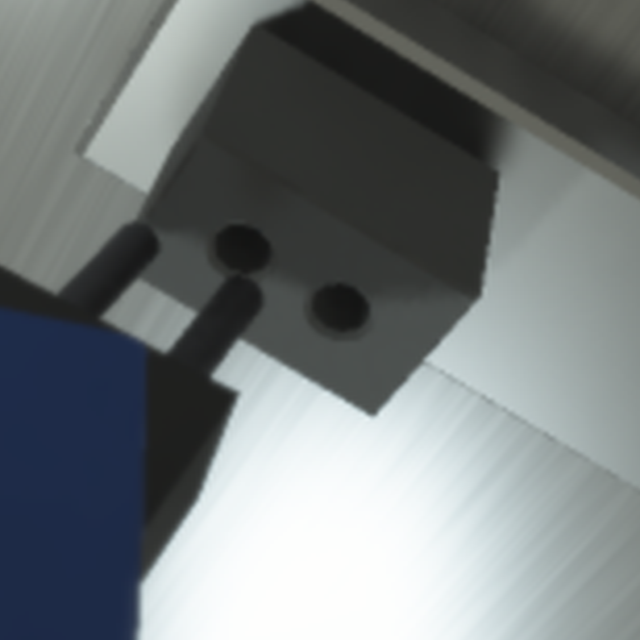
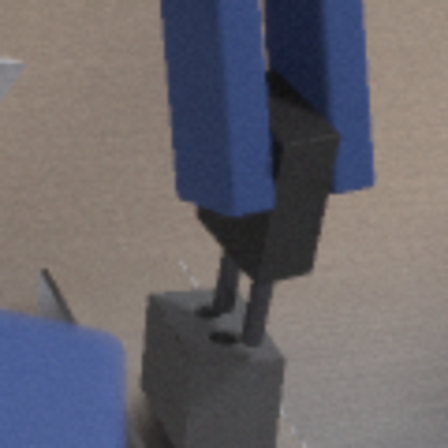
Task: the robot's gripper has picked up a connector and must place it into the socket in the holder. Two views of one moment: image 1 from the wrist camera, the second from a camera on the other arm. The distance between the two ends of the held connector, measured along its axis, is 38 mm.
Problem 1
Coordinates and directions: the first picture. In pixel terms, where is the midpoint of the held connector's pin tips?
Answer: (190, 268)

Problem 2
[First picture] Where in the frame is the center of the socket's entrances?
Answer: (290, 282)

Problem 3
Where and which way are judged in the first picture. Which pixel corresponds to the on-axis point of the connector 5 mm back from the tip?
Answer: (159, 304)

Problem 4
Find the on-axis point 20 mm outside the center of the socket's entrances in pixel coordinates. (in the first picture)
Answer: (225, 481)

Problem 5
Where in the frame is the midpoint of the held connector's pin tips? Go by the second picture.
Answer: (237, 324)

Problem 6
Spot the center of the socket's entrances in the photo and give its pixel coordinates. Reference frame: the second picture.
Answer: (215, 323)

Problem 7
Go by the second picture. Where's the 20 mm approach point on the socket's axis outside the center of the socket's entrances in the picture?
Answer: (227, 199)

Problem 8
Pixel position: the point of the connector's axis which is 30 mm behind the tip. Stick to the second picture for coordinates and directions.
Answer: (270, 151)

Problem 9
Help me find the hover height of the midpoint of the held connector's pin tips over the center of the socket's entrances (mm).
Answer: 3.4 mm

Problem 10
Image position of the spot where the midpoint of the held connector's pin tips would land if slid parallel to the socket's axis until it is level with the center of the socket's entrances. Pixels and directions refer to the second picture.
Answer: (235, 345)

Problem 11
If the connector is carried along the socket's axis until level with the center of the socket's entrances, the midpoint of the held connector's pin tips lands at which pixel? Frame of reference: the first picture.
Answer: (202, 240)

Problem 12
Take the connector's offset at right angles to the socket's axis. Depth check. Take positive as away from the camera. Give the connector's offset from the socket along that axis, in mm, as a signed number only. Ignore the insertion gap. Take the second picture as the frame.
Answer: -6.0

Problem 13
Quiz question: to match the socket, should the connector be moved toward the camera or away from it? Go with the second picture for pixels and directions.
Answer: Away from it

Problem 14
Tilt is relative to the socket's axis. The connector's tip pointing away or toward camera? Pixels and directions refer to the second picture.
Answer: away

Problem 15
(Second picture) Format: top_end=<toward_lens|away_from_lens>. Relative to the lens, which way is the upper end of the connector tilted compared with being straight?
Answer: top_end=toward_lens

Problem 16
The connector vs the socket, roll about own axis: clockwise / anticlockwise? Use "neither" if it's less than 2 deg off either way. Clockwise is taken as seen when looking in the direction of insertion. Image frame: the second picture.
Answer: Anticlockwise

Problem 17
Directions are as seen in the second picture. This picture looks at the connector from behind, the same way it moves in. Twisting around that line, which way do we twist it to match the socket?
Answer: Clockwise.
